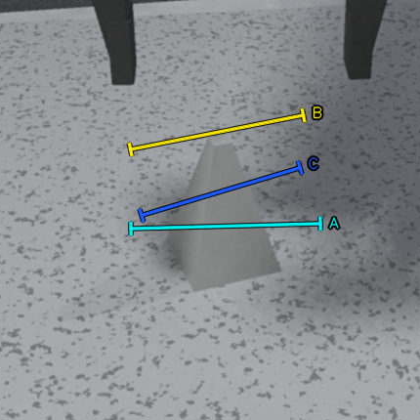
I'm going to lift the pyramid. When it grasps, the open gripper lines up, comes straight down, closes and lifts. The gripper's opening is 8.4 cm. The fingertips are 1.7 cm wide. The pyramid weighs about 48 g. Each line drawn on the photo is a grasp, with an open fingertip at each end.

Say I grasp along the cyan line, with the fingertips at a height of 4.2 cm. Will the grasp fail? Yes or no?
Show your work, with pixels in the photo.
Open fingertips: [130, 228] and [320, 223]
Way in: clear.
Between the pads: nothing. They close 1.3 cm to the side of it.
Answer: Yes
